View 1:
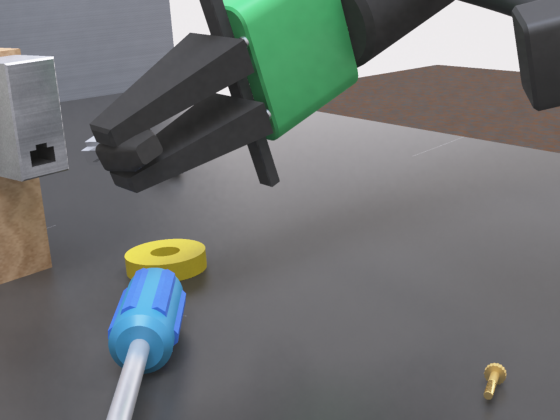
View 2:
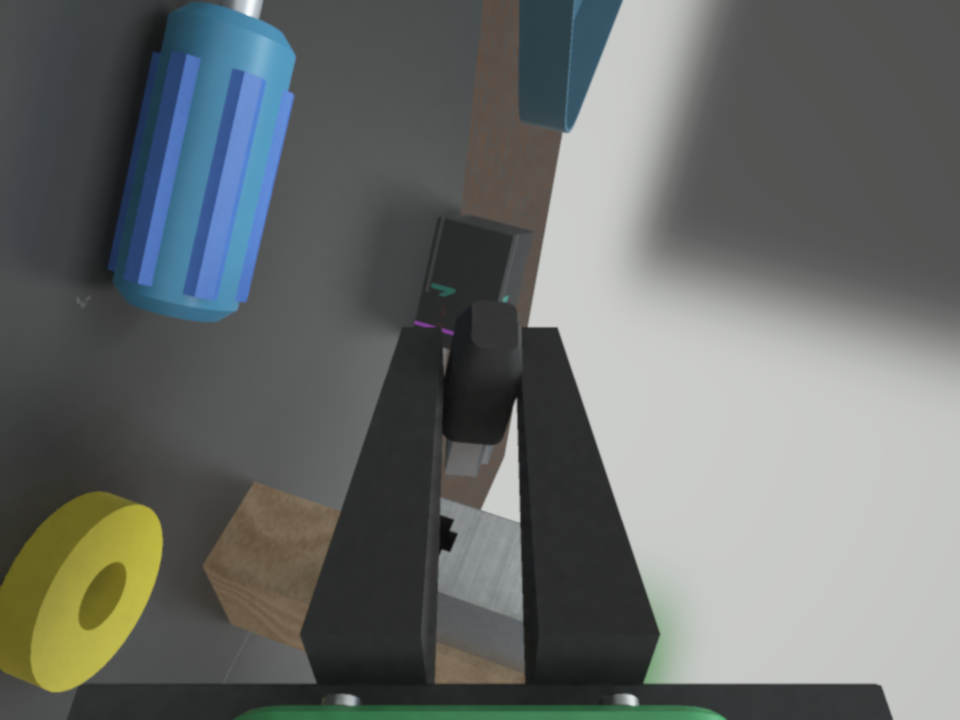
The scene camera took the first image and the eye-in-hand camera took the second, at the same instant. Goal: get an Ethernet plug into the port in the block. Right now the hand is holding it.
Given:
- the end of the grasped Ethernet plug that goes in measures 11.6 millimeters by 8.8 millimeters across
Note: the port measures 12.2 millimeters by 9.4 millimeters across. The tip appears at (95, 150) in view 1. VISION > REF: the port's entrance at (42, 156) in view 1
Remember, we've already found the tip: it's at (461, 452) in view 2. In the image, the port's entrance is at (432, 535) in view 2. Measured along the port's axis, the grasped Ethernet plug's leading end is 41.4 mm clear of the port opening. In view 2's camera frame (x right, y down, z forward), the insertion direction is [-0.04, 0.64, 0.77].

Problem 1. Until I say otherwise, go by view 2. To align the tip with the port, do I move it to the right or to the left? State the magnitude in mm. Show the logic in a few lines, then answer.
Tip at (461, 452), port at (432, 535)
Gap along the axis ≈ 41.4 mm
Pushed straight in, it lands at (457, 545)
Its miss has a component of 25.3 px to the right
Scale that way ≈ 4.05 px/mm
Offset = 25.3 / 4.05 = 6.2 mm
So: Left, 6.2 mm

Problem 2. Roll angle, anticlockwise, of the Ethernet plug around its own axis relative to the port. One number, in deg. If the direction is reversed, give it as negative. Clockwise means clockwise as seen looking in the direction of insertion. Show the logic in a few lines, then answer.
Across its tip, its midline runs from (440, 450) to (482, 454)
Matched to the port, that would run from (441, 444) to (481, 460)
So it's rolled about 19° anticlockwise
So: +19

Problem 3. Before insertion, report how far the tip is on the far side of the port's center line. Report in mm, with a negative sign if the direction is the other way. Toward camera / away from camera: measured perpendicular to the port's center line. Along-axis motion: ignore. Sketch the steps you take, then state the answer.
View 2: tip at (461, 452), port at (432, 535)
View 1: tip at (95, 150), port at (42, 156)
Let g be the gap along the axis, d the offset away from view 2's camera, and s the offset to the right in view 2
s ≈ 6.3 mm
In view 2 it looks 16.7 mm out along the axis: 0.46 g + 0.88 d - 0.03 s = 16.7
In view 1 it looks 19.9 mm out along the axis: 0.52 g - 0.64 d - 0.56 s = 19.9
Solving: g = 41.8 mm, d = -2.7 mm
So: -2.7

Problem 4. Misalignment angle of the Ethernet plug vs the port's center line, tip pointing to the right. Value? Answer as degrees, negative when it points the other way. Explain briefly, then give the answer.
Tip at (461, 452)
30 mm back along its center line: (485, 360)
If it were straight, that would be at (464, 359)
The difference has a component of 20.6 px to the right
At about 5.58 px/mm, that's 20.6 / 5.58 = 3.7 mm
Its back end leans asin(3.7 / 30) = 7° that way, so its tip points to the left
So: -7
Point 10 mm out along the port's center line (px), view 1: (55, 158)
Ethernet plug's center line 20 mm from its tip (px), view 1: (121, 150)
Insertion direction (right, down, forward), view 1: [-0.72, -0.14, 0.68]
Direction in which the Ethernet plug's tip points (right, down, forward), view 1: [-0.68, -0.04, 0.74]
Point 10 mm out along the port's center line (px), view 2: (432, 515)
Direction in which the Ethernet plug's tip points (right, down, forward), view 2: [-0.16, 0.63, 0.76]
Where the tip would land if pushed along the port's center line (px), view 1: (41, 141)

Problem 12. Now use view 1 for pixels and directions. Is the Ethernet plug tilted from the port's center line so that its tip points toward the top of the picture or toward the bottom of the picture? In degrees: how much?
Down, 5 deg

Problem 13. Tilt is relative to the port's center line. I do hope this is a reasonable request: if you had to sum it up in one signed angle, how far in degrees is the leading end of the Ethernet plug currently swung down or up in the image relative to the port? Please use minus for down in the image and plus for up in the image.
-5°

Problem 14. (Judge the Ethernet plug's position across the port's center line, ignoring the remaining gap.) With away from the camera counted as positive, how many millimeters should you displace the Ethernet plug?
2.0 mm

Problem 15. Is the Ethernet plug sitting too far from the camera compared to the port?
No
